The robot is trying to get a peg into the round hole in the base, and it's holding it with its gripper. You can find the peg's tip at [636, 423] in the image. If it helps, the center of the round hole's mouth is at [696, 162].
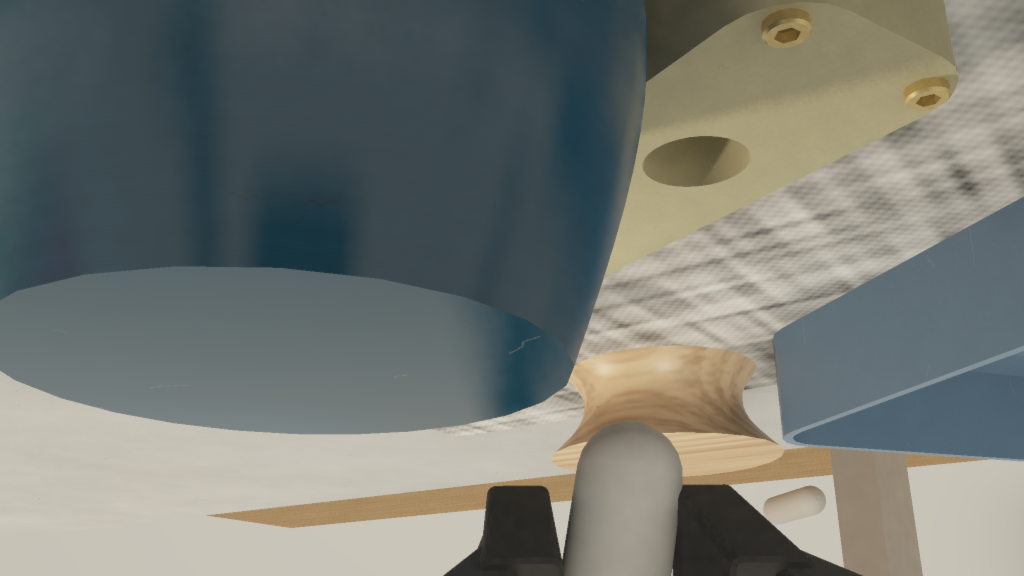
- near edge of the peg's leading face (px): [635, 421]
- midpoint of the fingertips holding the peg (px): [610, 565]
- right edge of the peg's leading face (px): [646, 425]
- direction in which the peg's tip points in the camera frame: [0.18, -0.93, 0.33]
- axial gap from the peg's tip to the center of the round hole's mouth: 0.037 m
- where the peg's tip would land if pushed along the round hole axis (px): [624, 185]
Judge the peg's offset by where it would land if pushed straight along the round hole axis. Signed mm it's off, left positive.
11 mm
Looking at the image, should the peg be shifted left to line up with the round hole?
No
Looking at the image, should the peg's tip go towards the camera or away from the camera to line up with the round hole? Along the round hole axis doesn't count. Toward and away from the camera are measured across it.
towards
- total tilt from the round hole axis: 11 degrees
